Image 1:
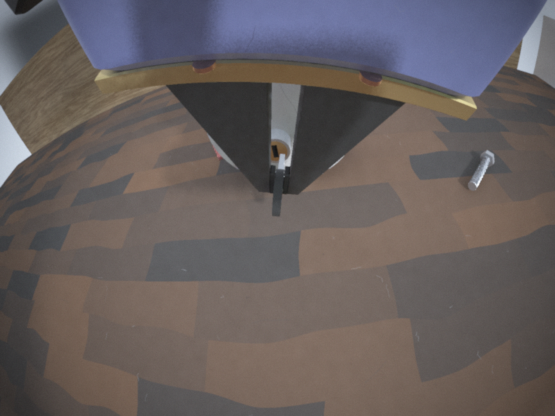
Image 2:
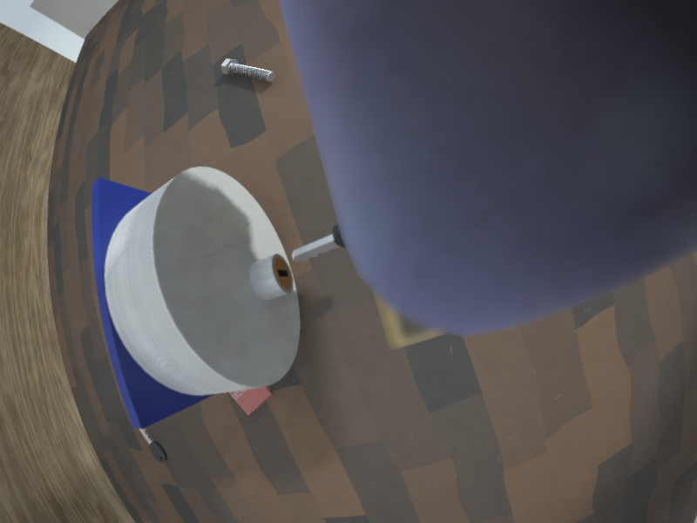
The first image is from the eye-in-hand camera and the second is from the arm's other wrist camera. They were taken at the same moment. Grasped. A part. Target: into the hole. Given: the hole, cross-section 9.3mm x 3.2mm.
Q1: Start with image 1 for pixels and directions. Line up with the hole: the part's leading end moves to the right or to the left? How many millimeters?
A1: 4.6 mm left
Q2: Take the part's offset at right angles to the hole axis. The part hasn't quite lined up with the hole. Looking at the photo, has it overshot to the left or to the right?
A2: It has overshot to the right.
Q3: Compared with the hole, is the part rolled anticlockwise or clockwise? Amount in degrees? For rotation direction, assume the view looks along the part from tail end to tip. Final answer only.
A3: 12° clockwise
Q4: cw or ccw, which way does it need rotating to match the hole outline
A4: ccw
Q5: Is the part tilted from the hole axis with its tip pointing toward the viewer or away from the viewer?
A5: Away
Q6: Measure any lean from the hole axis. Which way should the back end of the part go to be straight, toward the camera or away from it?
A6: Away from the camera, by 7°.
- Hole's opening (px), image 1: (275,151)
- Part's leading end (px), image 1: (282,158)
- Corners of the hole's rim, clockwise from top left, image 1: (271,145), (276,144), (279,157), (273,157)
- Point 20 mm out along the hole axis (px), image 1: (272,173)
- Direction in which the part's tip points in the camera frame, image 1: [0.08, -0.67, 0.74]
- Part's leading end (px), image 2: (294,258)
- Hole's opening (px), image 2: (282,273)
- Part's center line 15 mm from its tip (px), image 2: (323,246)
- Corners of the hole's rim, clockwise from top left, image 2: (277,269), (286,270), (288,276), (279,276)
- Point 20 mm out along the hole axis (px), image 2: (323,258)
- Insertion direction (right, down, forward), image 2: [-0.92, 0.32, 0.21]
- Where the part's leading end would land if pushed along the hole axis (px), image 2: (280,263)
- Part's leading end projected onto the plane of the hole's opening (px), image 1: (282,151)
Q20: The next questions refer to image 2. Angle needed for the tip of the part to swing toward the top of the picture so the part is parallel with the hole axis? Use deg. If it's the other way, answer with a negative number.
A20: 1
